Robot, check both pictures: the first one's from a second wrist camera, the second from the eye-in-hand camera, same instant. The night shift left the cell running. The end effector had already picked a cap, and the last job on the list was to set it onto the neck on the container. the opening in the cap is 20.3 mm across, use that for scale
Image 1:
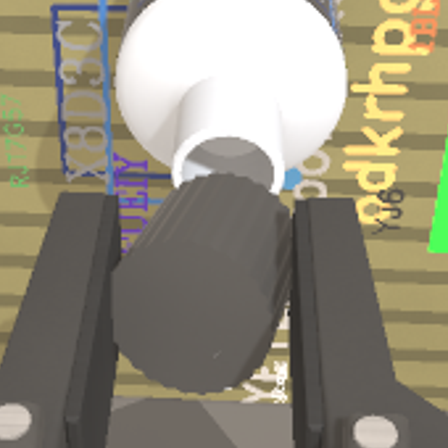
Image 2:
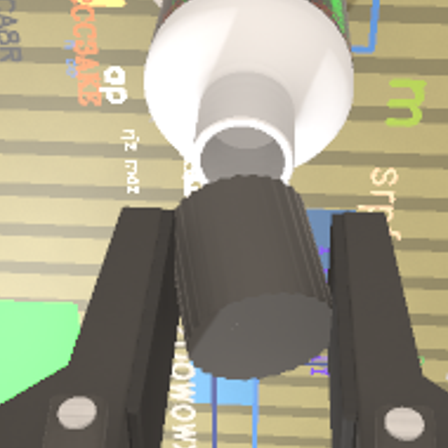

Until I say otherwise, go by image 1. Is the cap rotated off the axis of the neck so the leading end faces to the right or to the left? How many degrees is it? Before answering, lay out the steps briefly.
Leading end at (226, 242)
20 mm back along its center line: (193, 305)
If it were straight, that would be at (224, 335)
The difference has a component of 31.3 px to the left
At about 7.12 px/mm, that's 31.3 / 7.12 = 4.4 mm
Its back end leans asin(4.4 / 20) = 13° that way, so its leading end points to the right
Final answer: 13° right
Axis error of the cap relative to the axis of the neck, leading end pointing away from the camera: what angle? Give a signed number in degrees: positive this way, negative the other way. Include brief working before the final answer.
Leading end at (226, 242)
20 mm back along its center line: (193, 305)
If it were straight, that would be at (224, 335)
The difference has a component of 22.9 px nearer to the camera
At about 5.19 px/mm, that's 22.9 / 5.19 = 4.4 mm
Its back end leans asin(4.4 / 20) = 13° that way, so its leading end points further from the camera
Final answer: +13
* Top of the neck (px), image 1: (227, 174)
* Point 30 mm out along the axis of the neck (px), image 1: (224, 295)
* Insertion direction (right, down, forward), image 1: [0.05, -0.54, 0.84]
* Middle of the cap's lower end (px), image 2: (236, 221)
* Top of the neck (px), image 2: (242, 162)
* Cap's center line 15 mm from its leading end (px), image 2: (252, 293)
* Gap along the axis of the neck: 18.1 mm
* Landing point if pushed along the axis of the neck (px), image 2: (241, 162)
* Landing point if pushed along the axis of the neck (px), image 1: (228, 174)
